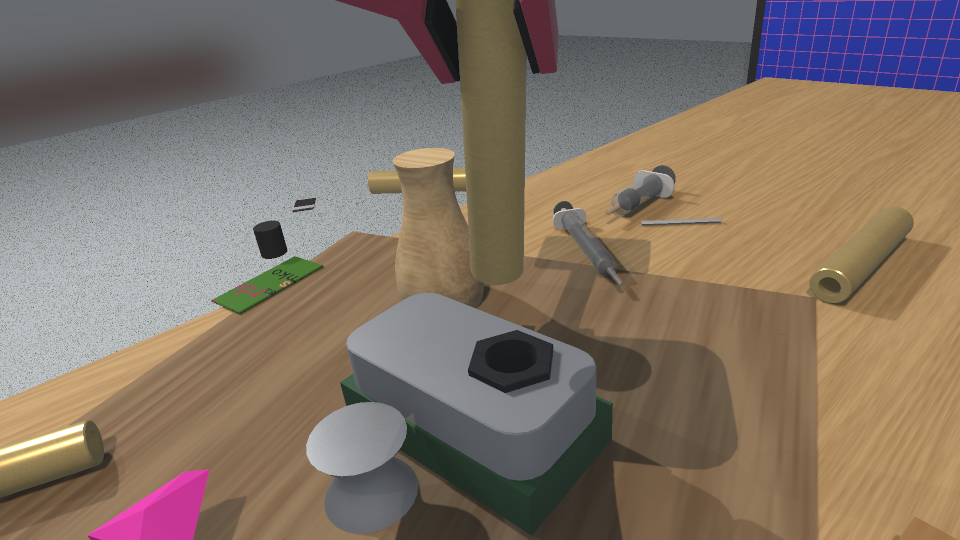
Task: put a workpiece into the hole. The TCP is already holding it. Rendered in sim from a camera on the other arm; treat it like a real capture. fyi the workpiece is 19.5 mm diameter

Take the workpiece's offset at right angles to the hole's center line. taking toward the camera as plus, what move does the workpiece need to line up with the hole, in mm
+15.9 mm

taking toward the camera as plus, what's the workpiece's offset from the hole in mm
-15.9 mm

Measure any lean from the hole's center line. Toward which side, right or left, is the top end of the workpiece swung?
right

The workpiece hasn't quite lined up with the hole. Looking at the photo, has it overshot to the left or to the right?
It has overshot to the left.

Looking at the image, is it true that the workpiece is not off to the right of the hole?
Yes

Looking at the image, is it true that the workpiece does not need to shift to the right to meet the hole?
No

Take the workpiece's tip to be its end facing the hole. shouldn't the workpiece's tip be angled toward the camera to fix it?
yes
